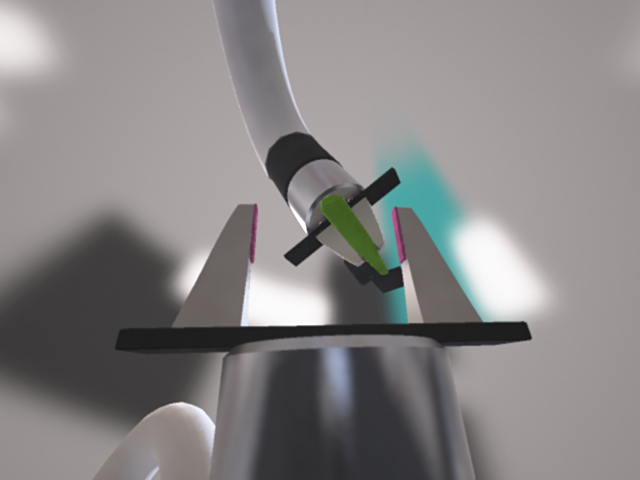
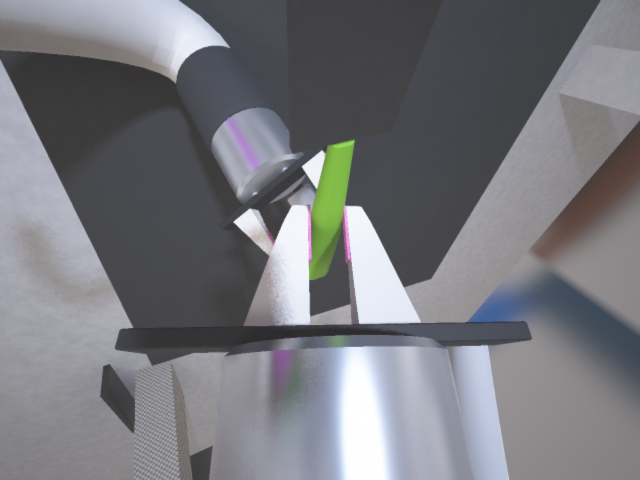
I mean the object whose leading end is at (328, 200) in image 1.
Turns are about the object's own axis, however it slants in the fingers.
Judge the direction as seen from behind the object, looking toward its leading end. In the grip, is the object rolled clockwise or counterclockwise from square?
counterclockwise
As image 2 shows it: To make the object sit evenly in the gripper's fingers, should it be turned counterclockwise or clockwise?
clockwise
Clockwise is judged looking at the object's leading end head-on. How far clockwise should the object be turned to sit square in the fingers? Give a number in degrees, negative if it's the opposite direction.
-20
